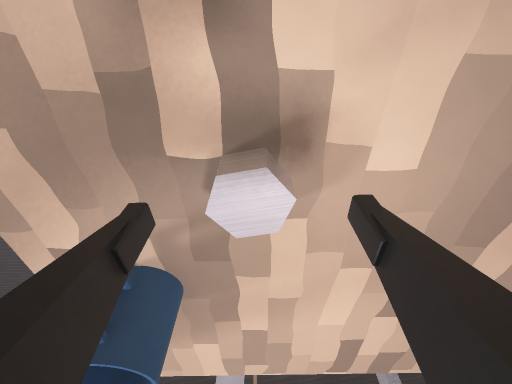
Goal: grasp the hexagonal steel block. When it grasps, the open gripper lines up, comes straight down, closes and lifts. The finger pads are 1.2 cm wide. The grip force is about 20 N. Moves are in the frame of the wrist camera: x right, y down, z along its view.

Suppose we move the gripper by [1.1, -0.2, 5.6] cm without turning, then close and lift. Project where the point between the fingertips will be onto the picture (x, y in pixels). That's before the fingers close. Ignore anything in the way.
[267, 201]

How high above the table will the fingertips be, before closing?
1.6 cm

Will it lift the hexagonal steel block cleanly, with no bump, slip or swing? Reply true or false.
true

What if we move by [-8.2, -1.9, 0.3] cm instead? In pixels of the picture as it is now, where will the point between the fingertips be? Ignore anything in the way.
[85, 170]

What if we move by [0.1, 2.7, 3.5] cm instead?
[252, 247]

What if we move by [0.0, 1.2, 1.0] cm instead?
[250, 230]

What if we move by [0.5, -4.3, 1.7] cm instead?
[259, 130]

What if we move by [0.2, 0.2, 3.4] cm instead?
[255, 209]

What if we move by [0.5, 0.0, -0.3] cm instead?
[260, 210]

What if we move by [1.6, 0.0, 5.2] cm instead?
[274, 204]
